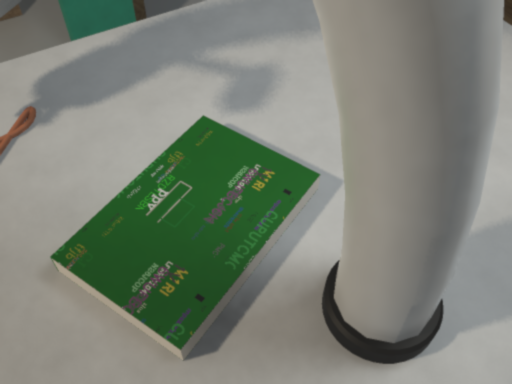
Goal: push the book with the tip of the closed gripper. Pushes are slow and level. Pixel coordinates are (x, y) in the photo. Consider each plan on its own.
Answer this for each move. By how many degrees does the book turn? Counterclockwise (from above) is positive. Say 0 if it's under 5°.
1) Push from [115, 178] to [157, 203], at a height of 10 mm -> 0
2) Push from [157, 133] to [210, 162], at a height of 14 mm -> -16
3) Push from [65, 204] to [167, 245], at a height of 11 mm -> 21
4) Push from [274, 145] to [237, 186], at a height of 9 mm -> 0
